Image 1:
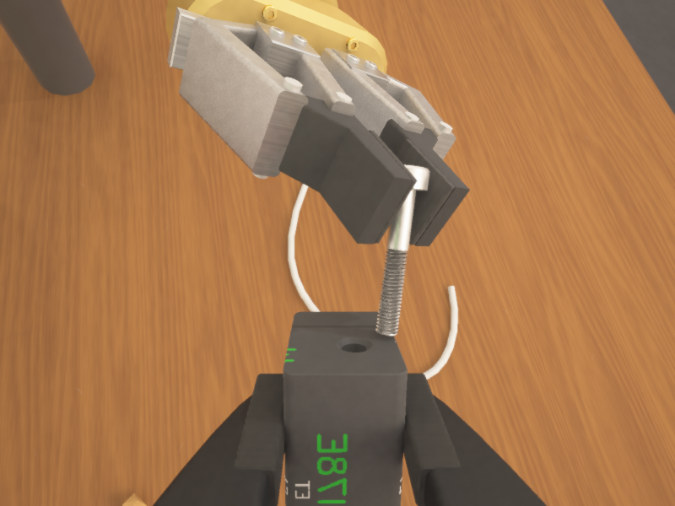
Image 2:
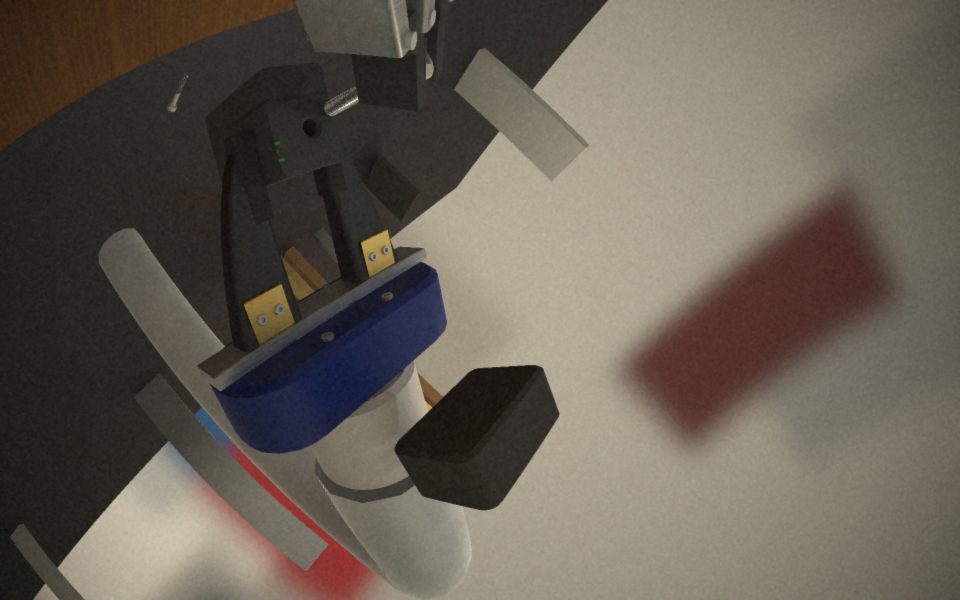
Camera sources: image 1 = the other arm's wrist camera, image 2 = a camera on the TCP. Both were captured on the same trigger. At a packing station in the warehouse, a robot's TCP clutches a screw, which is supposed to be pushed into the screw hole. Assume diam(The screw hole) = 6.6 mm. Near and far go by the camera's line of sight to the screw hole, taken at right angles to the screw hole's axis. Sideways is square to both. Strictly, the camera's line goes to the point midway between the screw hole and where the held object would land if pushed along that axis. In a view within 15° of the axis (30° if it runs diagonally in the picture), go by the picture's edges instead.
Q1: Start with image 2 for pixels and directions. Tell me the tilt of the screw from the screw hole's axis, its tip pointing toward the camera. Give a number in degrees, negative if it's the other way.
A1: +7
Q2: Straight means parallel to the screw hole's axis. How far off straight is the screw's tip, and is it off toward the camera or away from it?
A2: 7°, toward the camera
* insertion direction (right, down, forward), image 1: [-0.01, 0.98, 0.20]
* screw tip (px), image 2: (329, 109)
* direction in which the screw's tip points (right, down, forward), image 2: [-0.86, 0.08, 0.50]
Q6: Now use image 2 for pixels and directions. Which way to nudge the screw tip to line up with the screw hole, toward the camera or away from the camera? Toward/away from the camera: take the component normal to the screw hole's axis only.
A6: toward
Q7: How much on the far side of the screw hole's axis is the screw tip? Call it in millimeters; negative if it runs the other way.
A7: +10
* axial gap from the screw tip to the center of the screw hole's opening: 1 mm
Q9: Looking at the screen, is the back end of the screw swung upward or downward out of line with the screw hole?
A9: upward
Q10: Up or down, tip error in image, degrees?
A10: Down 4°
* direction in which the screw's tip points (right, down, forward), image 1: [-0.11, 0.99, 0.12]
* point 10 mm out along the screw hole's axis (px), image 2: (328, 119)
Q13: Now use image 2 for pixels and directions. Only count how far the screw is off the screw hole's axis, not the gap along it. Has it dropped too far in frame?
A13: No
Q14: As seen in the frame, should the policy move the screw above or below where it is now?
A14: Below
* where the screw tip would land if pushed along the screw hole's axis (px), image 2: (327, 110)
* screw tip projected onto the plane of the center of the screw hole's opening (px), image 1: (386, 336)
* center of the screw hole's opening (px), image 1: (354, 344)
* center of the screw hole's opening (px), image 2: (312, 126)
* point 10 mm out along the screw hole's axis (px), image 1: (355, 307)
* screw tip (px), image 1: (386, 332)
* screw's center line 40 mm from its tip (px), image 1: (405, 182)
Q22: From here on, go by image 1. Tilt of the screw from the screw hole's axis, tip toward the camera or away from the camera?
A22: toward
